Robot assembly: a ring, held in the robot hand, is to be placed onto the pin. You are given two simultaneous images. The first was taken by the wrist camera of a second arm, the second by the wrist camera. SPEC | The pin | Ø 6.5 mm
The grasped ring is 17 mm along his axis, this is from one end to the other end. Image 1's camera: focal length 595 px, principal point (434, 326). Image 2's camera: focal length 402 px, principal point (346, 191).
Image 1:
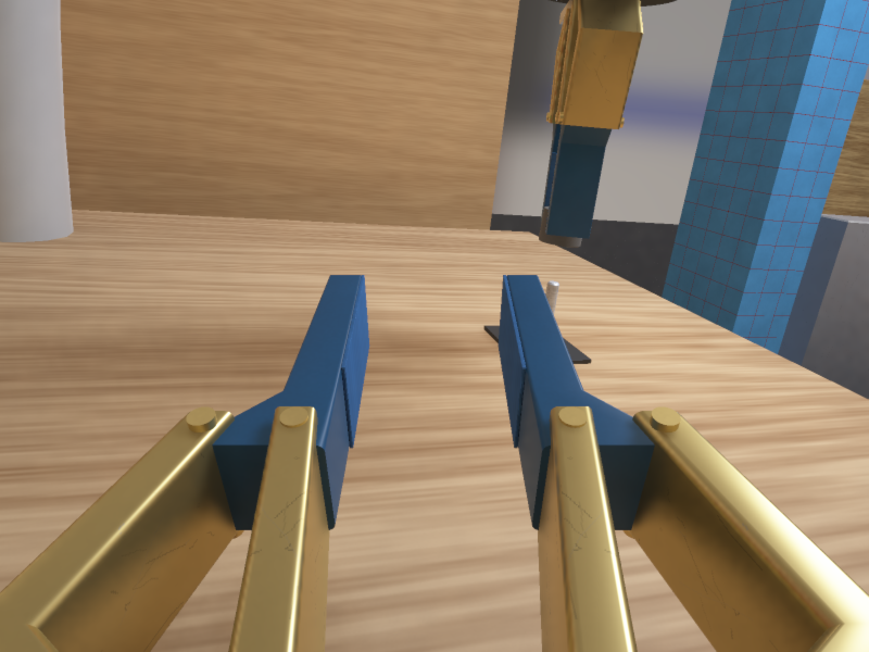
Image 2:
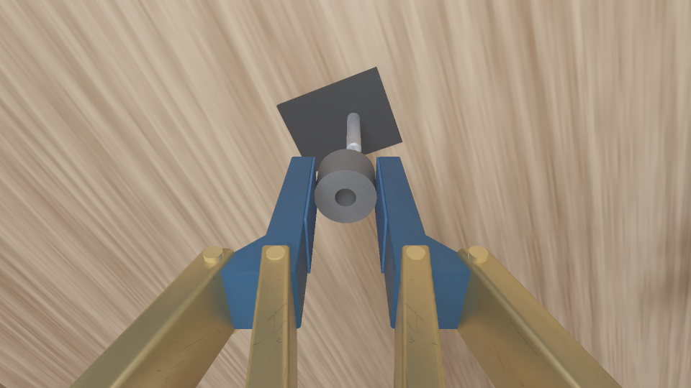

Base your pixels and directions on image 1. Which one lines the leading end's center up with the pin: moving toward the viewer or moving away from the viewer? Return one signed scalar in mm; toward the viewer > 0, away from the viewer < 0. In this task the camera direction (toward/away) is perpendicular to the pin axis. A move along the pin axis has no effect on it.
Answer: 3

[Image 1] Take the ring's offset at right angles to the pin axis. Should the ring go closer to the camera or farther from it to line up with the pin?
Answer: Closer

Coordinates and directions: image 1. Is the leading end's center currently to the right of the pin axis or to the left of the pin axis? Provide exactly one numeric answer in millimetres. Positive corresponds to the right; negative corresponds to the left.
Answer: -1

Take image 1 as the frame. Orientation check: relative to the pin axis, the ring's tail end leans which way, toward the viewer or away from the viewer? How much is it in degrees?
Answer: 1° away

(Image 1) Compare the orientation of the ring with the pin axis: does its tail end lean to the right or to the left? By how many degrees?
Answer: 1° right
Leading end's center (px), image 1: (559, 242)
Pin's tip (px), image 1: (553, 282)
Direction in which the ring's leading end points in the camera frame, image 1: [-0.12, 0.94, 0.32]
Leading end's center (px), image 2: (346, 174)
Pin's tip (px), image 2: (353, 150)
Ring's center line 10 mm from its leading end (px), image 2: (345, 187)
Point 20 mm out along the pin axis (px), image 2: (354, 173)
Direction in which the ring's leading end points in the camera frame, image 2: [0.02, -0.51, 0.86]
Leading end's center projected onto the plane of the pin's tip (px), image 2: (347, 150)
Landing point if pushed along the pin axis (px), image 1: (552, 280)
